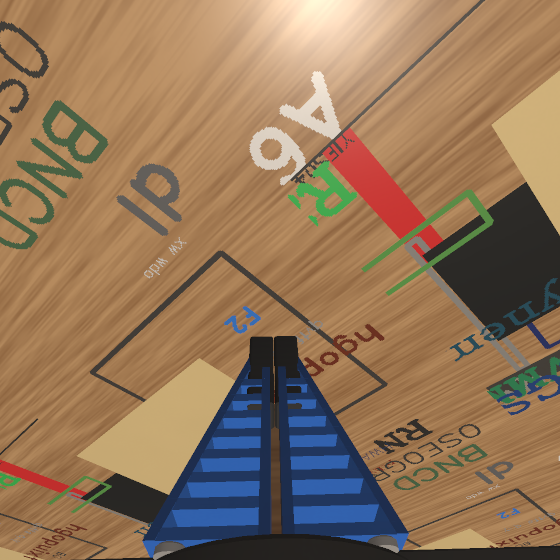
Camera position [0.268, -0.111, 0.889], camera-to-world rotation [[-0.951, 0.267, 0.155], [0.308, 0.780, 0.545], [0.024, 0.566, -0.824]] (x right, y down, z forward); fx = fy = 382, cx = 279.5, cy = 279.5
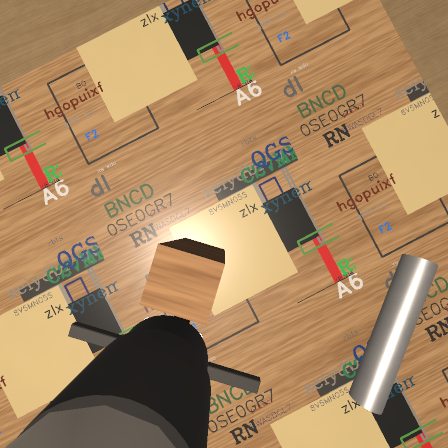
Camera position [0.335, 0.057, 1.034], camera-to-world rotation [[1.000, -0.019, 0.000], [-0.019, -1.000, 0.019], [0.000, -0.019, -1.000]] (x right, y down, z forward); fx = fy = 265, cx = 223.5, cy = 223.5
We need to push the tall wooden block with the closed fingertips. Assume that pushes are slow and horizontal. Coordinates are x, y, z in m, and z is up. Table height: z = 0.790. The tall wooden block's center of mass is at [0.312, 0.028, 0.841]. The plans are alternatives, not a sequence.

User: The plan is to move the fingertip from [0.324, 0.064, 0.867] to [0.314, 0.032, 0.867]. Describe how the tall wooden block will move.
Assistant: It starts to tip over.

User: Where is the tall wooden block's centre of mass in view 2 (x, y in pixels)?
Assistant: [193, 269]

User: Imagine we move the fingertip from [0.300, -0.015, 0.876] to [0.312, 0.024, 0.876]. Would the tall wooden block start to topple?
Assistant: Yes.
